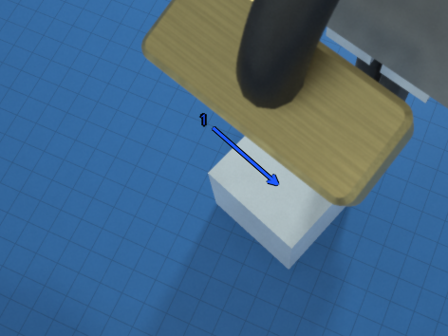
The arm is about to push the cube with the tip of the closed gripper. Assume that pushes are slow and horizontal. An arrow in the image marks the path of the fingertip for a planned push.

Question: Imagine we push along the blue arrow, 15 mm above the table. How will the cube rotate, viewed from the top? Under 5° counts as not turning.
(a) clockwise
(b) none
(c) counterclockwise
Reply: b
